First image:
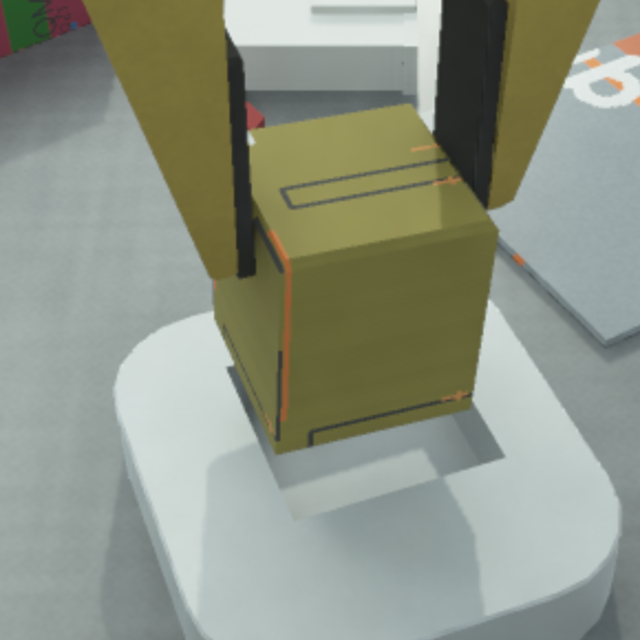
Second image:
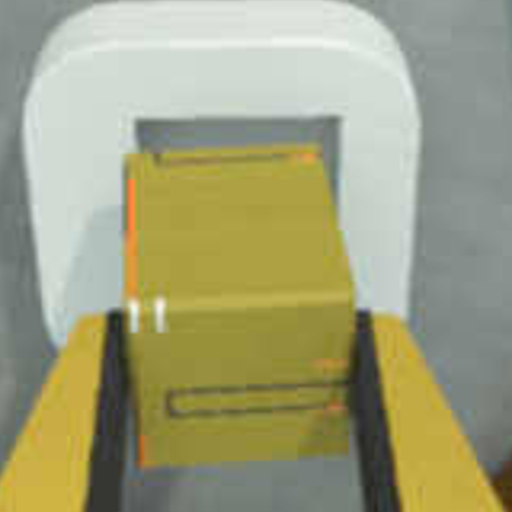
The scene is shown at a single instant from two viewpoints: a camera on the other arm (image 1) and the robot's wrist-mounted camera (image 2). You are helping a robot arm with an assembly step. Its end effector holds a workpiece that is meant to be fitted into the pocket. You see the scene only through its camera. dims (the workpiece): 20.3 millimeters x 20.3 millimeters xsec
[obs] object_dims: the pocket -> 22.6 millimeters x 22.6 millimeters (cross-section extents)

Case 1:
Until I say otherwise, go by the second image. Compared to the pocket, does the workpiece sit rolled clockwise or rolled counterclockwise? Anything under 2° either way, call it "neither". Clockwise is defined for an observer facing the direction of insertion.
neither
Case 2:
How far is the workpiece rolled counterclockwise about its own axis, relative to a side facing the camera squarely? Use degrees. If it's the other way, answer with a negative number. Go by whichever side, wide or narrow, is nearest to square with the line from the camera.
-4.3
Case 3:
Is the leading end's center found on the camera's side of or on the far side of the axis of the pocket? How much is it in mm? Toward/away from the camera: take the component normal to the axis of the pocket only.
camera's side, 1.5 mm
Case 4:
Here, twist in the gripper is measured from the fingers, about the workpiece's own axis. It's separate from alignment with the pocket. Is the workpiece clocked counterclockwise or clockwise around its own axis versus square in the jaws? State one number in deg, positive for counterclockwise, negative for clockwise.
0.0
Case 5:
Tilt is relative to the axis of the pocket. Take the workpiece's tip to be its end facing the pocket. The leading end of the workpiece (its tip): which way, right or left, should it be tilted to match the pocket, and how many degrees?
Right, 4.2°
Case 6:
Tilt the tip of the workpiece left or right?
Right
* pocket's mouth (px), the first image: (361, 410)
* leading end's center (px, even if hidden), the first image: (338, 368)
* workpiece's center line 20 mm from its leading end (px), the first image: (348, 211)
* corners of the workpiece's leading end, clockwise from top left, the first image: (222, 326), (390, 292), (460, 411), (280, 453)
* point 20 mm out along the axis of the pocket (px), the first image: (359, 265)
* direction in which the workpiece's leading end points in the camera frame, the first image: [-0.05, 0.72, 0.70]
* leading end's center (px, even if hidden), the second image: (222, 221)
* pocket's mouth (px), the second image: (238, 201)
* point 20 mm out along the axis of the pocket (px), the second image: (241, 325)
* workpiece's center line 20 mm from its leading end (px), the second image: (238, 355)
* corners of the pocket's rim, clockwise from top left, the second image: (133, 118), (341, 115), (336, 278), (144, 279)
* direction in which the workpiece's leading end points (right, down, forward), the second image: [-0.03, -0.46, 0.89]
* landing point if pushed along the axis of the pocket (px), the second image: (222, 190)
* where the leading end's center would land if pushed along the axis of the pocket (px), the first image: (339, 405)
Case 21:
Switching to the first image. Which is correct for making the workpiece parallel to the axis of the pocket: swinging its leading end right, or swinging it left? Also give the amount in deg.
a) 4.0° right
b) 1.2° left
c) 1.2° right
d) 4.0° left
a
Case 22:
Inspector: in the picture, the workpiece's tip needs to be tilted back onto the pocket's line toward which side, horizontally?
Right
